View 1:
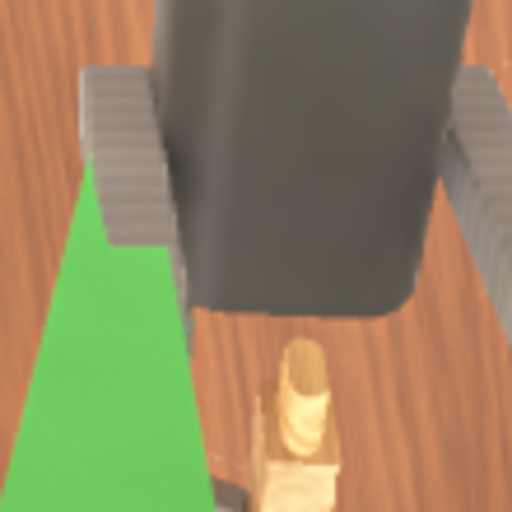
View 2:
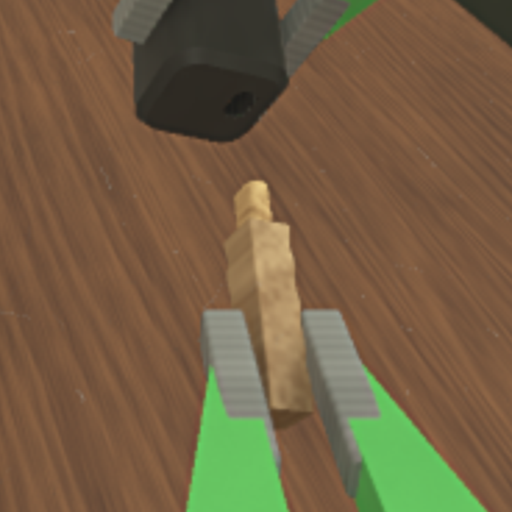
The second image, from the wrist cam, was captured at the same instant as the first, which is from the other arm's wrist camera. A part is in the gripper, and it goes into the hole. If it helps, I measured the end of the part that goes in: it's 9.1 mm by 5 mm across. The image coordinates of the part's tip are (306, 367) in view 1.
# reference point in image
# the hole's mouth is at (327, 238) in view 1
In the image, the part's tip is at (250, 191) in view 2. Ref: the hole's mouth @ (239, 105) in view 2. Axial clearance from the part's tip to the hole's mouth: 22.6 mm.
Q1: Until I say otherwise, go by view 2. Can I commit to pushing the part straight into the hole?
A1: Yes. It's lined up and straight, so slide it straight in.

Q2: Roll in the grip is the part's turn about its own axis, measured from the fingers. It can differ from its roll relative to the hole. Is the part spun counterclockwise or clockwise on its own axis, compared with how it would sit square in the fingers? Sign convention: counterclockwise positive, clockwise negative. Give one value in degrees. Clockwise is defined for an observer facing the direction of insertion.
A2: -19

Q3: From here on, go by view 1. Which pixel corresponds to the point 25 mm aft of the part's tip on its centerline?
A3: (287, 493)

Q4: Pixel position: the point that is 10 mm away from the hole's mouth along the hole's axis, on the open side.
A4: (318, 297)

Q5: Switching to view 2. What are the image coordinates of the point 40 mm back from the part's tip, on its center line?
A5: (273, 379)

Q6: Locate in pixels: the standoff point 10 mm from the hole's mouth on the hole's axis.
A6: (244, 142)

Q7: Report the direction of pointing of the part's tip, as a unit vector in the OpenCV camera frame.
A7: [-0.01, -0.80, 0.59]

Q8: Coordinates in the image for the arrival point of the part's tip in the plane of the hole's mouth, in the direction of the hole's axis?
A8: (239, 105)

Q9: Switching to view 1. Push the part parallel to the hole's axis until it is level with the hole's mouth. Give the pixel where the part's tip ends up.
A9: (326, 238)
